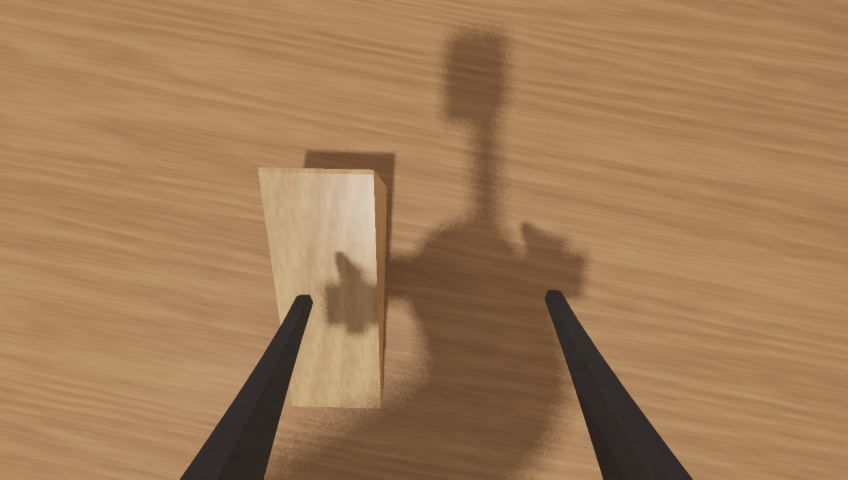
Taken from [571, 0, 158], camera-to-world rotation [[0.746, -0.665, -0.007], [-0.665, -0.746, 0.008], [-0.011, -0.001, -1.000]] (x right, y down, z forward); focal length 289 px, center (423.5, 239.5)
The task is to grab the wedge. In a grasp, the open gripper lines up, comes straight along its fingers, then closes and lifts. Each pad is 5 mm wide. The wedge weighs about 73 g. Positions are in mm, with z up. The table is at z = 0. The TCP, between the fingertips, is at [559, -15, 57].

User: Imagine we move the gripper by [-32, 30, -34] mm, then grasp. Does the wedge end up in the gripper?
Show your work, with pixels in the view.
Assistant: Open fingertips: [248, 280] and [422, 277]
Their height above the table: 22 mm
Way in: clear.
The fingers overlap it by 4 mm from their tips.
Width at the pads: 47 mm
Once gripped, the pads press on it head-on.
Weight: about 73 g
Center of mass: [333, 266]
The pads can hold that.
Answer: Yes.

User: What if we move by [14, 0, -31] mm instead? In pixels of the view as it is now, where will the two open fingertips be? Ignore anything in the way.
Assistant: [360, 265] and [540, 261]

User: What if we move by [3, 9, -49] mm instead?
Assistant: [341, 262] and [499, 259]

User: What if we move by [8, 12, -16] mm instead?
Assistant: [322, 256] and [524, 252]

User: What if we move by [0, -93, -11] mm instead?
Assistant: [481, 472] and [696, 470]
